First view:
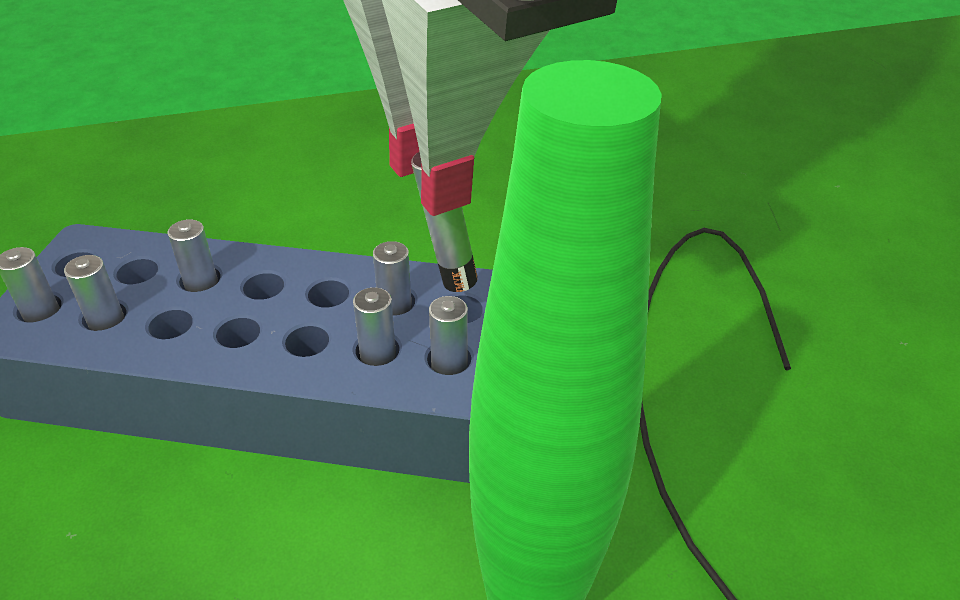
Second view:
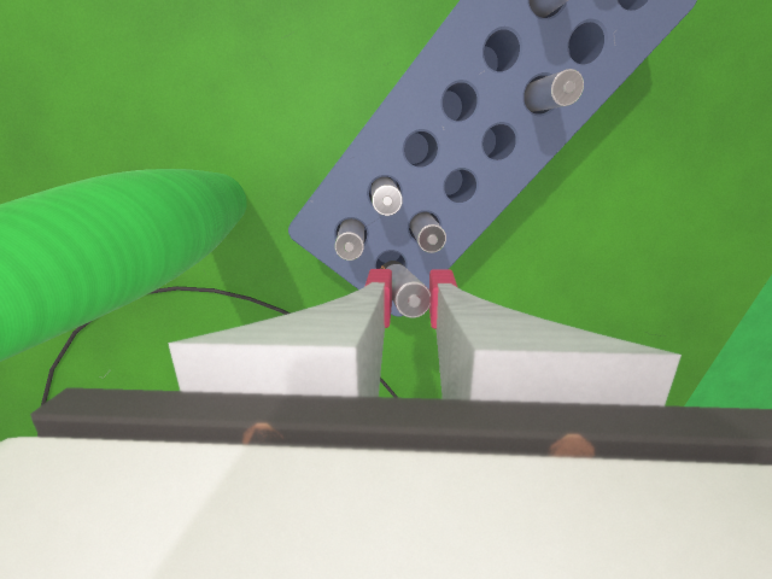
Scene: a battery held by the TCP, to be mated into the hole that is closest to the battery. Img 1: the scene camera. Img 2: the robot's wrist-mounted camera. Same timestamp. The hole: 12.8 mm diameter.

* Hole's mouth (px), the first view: (461, 307)
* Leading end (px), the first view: (460, 281)
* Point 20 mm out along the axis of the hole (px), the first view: (461, 257)
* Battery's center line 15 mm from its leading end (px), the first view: (451, 242)
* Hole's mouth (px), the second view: (391, 266)
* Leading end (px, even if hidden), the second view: (392, 273)
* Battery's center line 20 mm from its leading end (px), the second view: (400, 283)
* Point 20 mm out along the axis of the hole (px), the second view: (394, 282)
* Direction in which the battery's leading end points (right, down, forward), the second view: [-0.12, -0.21, 0.97]
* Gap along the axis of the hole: 11 mm
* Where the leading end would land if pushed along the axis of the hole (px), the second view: (391, 265)
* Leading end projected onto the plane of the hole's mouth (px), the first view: (460, 307)
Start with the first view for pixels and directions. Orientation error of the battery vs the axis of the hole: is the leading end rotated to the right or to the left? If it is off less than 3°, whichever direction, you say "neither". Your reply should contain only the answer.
Right
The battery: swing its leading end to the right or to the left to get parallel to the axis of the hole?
Left
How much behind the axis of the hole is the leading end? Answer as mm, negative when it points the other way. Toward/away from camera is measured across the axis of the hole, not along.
0
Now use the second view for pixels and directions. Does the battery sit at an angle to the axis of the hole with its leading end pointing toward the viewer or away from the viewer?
Away
